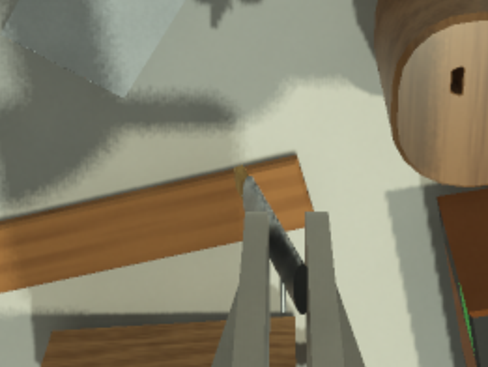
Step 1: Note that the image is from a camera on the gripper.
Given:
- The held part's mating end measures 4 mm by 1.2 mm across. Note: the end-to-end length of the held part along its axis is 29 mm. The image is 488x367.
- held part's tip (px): x=236, y=172
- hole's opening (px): x=457, y=81
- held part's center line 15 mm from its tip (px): x=266, y=225
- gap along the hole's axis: 3.4 mm
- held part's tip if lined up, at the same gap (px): x=462, y=93
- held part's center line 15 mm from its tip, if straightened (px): x=230, y=242
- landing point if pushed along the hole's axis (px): x=237, y=158
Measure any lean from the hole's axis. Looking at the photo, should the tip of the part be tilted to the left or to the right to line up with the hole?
To the right.
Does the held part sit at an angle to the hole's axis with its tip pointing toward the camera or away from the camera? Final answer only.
away
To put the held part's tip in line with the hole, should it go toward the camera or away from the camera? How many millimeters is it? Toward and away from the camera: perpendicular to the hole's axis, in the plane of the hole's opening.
toward, 8.7 mm
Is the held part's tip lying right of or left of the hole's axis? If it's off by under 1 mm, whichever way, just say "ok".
left
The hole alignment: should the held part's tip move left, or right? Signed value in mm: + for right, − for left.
+33.4
